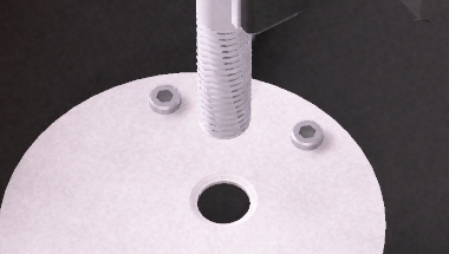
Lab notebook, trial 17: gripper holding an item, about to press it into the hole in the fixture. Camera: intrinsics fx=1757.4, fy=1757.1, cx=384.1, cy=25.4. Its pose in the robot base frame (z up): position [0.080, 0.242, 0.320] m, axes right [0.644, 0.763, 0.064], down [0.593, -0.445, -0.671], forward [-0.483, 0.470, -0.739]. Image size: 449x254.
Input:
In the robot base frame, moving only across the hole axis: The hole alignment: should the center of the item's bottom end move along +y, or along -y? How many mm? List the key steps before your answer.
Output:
Move right ≈ -0.3 mm, along [0.59, 0.81, 0.00]
Move to the far side ≈ 1.7 mm, along [-0.81, 0.59, 0.00]
y: -0.3 × 0.81 + 1.7 × 0.59 = 0.8 mm
=> 0.8 mm +y

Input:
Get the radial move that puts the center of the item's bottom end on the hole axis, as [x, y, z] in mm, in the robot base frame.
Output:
[-1.5, 0.8, 0.0]

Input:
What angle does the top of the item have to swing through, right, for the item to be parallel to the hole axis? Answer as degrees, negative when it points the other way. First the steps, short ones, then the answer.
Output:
Lower end at (224, 120)
30 mm back along its center line: (224, 12)
If it were straight, that would be at (224, 12)
The difference has a component of 0.0 px left
At about 5.73 px/mm, that's 0.0 / 5.73 = 0.0 mm
Its top leans asin(0.0 / 30) = 0° that way
=> 0

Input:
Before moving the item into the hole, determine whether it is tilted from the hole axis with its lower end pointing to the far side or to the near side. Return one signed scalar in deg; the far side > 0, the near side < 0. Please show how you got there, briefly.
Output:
If it were straight, the item would be seen about 39° from end-on
It's seen about 39° from end-on
Its top leans 39 - 39 = 0°
=> 0

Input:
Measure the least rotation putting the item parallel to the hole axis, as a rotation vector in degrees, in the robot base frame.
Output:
[0, 0, 0]

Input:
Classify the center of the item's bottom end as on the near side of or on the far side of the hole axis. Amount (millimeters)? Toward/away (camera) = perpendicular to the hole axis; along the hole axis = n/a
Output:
1.7 mm to the near side

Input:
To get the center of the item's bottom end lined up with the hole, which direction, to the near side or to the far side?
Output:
Far side
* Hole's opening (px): (223, 199)
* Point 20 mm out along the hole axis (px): (223, 137)
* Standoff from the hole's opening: 27.3 mm
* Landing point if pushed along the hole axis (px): (225, 206)
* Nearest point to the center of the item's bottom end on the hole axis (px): (223, 113)
